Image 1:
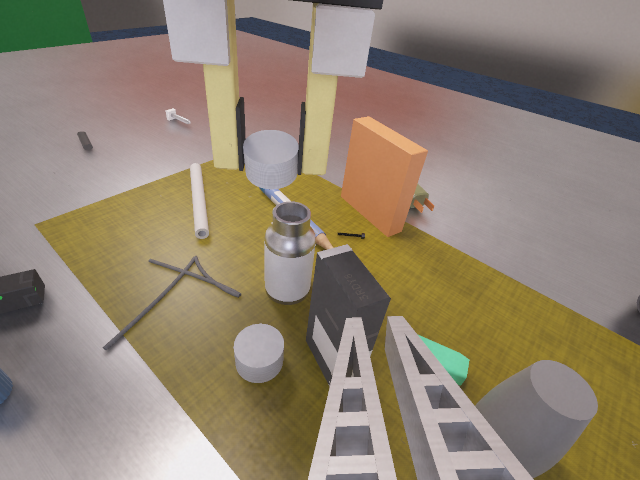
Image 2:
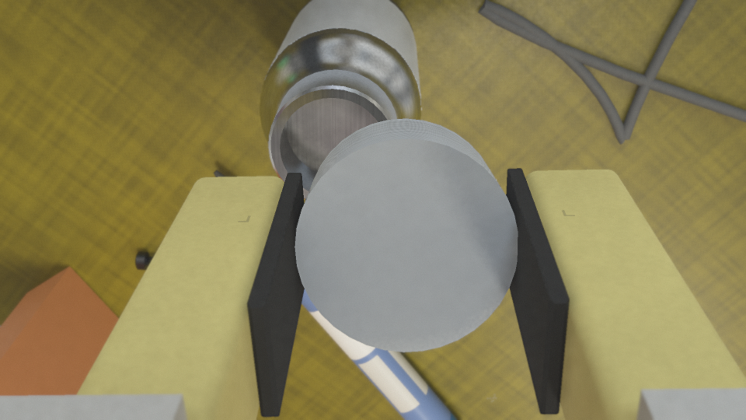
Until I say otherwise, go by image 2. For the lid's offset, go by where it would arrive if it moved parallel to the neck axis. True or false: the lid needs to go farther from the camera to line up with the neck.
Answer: True

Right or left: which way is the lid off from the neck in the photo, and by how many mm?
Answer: Right, 12.9 mm

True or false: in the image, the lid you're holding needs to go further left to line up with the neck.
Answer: True

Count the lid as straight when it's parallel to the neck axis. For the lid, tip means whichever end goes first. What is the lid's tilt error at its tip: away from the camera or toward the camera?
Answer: The tip is off by 11° away from the camera.

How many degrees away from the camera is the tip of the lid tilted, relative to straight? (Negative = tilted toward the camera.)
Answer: 11°
